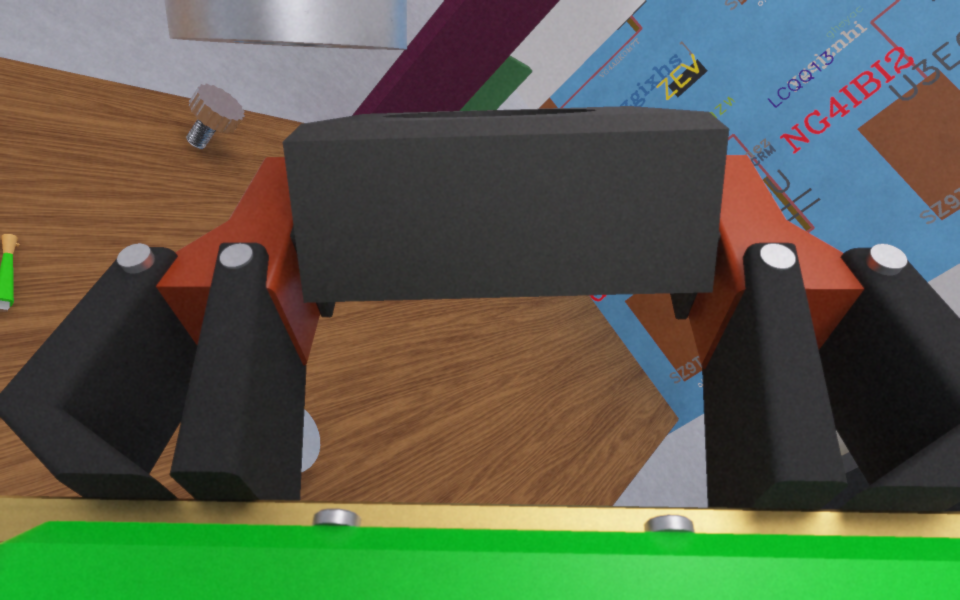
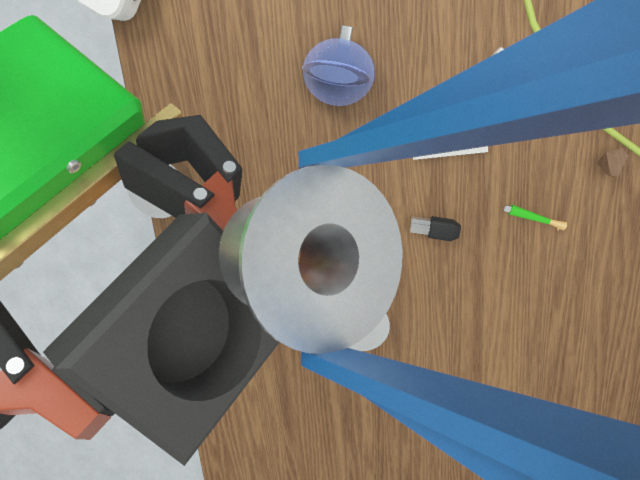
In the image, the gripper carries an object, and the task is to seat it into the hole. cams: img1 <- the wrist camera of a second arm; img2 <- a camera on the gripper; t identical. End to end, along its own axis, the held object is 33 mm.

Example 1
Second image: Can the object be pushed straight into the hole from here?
Not yet. Swing the object's back end 2° toward the top of the picture and 4° to the far side, pivoting on its leading end. Move the object 31.0 mm toward the bottom of the picture and 9.4 mm to the near side. Then guide it straight in.
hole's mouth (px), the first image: [488, 112]
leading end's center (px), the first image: [294, 44]
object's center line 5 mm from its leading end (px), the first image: [292, 10]
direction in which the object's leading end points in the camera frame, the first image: [-0.04, 0.93, 0.37]
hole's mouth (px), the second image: [207, 339]
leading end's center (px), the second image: [274, 253]
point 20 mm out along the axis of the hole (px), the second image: [236, 351]
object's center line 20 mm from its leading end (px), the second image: [305, 256]
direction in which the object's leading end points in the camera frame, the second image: [-0.52, -0.03, 0.85]
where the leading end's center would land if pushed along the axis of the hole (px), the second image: [256, 251]
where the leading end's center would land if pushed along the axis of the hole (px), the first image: [303, 119]
